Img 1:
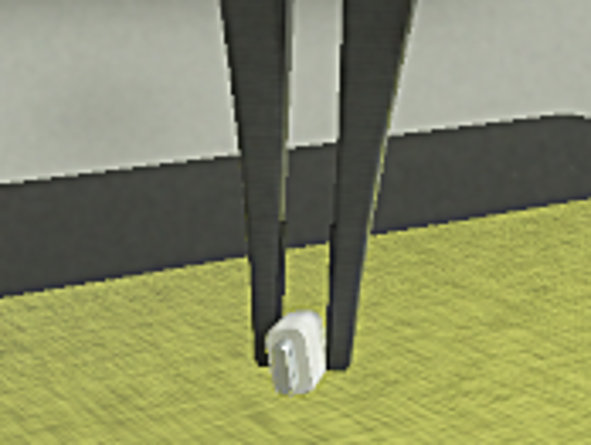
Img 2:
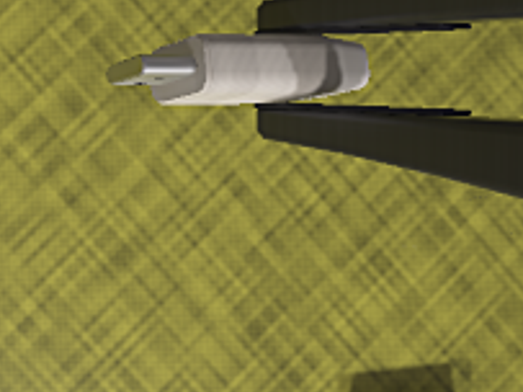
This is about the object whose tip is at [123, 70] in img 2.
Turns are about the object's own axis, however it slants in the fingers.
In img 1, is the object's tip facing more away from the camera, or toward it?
Toward
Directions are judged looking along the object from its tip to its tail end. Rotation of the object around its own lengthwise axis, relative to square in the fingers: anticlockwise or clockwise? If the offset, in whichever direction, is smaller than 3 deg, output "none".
Anticlockwise
